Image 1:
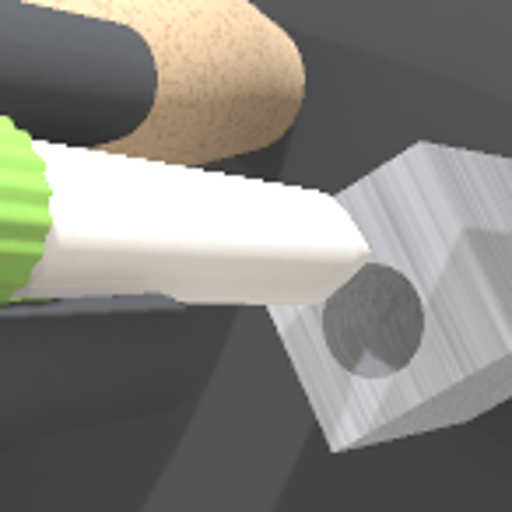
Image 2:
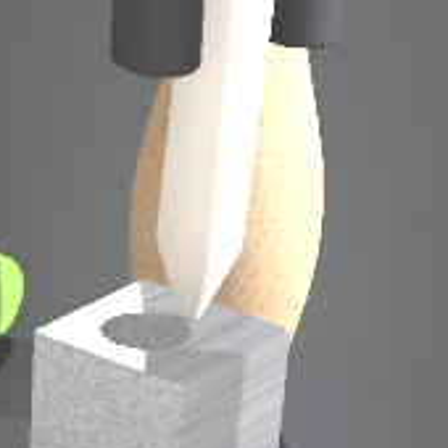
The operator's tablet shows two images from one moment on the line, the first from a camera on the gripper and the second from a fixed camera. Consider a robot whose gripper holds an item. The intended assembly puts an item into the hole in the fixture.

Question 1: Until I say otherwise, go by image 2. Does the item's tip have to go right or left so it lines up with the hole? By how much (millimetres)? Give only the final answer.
left, 7.5 mm
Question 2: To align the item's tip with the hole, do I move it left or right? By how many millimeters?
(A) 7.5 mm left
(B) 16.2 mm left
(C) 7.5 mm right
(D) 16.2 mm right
A
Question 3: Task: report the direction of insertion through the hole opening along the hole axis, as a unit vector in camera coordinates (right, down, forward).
[-0.03, 0.85, 0.53]
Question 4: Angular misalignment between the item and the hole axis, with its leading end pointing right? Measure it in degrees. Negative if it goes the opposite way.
-2
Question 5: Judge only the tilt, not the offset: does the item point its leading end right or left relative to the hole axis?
left
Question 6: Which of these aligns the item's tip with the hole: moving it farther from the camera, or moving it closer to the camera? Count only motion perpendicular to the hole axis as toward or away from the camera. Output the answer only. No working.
closer
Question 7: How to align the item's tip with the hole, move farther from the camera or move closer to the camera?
closer
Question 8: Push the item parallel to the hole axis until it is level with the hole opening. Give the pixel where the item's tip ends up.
[189, 320]
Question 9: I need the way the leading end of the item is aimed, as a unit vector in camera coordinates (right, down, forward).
[-0.07, 0.85, 0.53]
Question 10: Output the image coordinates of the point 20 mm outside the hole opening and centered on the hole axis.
[152, 220]
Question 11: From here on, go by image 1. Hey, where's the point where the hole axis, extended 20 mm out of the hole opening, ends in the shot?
[287, 326]
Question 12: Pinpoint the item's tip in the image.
[357, 253]
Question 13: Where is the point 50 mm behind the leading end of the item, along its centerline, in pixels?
[97, 226]
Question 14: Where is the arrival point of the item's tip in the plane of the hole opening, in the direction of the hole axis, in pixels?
[362, 253]
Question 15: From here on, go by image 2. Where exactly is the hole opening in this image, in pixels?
[145, 331]
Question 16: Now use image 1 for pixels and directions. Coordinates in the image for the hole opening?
[372, 321]
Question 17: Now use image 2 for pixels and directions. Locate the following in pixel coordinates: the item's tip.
[190, 314]
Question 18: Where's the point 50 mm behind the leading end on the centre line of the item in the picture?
[224, 27]
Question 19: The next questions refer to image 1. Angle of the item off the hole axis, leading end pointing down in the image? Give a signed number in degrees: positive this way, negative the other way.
2
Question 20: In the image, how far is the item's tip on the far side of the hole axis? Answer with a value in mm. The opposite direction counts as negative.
1.4
